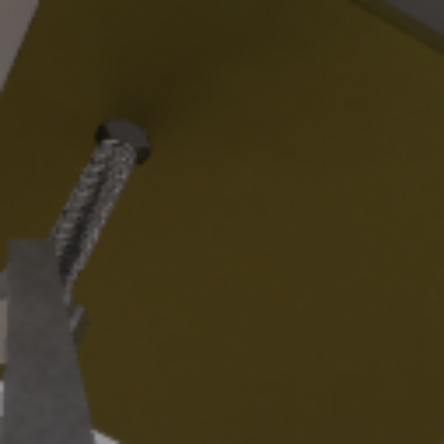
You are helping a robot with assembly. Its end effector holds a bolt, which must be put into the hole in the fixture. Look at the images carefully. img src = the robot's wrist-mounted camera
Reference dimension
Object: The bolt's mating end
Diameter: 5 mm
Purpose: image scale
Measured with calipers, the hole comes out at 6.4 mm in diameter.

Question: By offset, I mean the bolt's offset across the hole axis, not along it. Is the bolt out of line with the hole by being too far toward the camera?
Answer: No

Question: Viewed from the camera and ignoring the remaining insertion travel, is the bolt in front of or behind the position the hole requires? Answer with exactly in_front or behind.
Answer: behind
